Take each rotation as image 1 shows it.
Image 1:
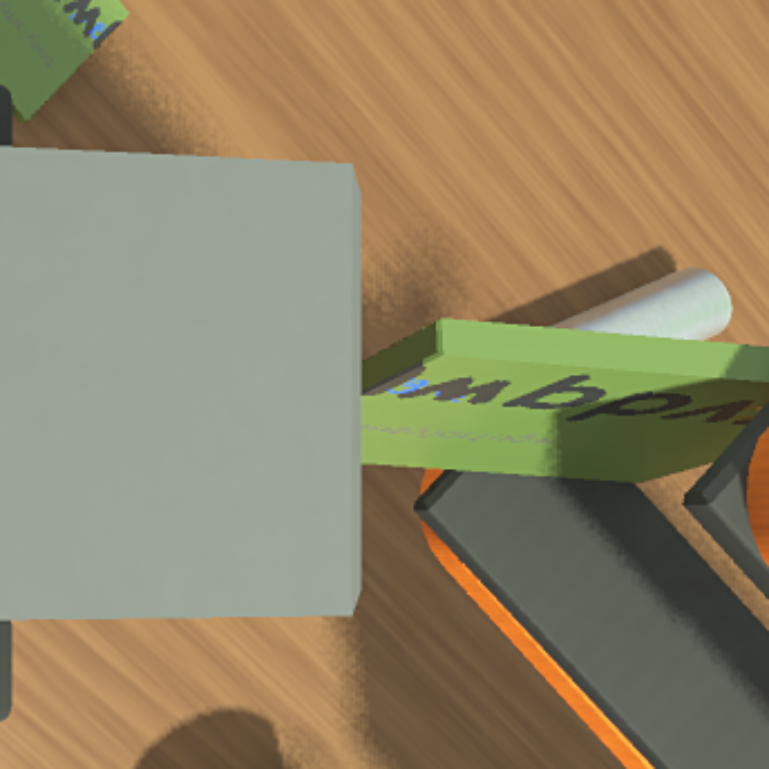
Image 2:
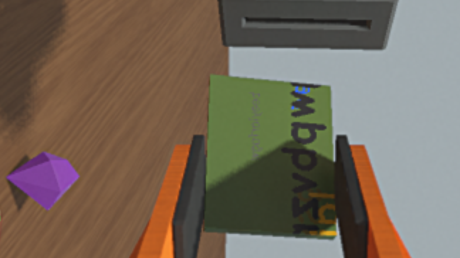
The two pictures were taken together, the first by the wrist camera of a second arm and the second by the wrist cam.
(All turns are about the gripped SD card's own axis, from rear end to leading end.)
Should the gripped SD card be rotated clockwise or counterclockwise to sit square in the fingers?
Clockwise

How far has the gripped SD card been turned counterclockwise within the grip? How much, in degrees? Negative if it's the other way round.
10

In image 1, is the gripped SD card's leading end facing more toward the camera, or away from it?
Toward
